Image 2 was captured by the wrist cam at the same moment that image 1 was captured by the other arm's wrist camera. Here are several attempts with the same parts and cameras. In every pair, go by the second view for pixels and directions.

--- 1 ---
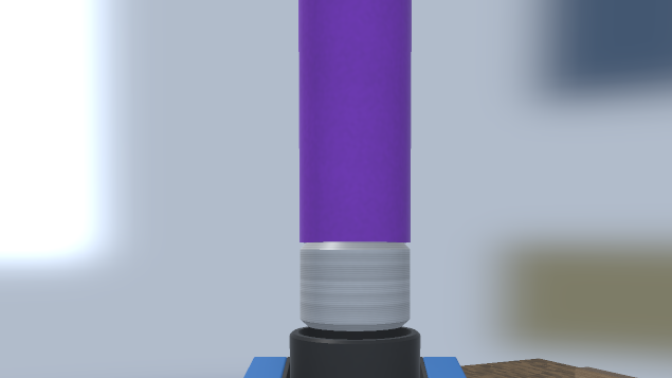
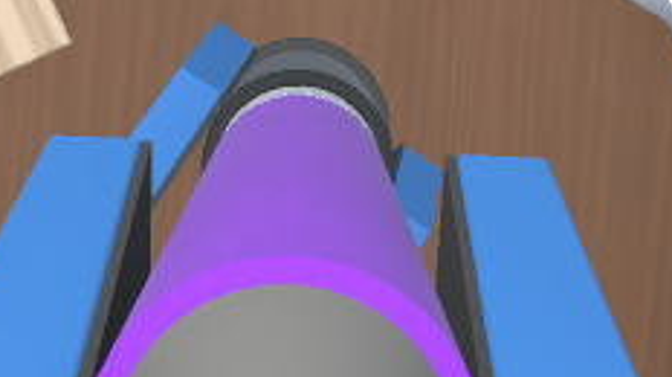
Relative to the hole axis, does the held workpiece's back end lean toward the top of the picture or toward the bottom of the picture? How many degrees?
0°
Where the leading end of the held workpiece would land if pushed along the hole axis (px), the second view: (298, 166)

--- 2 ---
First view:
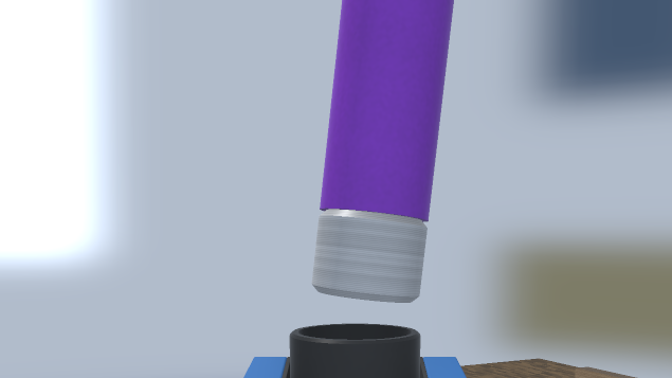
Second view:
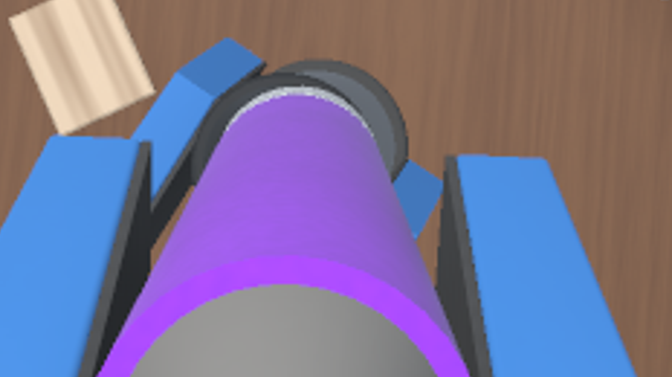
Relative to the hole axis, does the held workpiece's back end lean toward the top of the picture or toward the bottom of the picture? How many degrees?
3° down
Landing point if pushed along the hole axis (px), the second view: (303, 164)
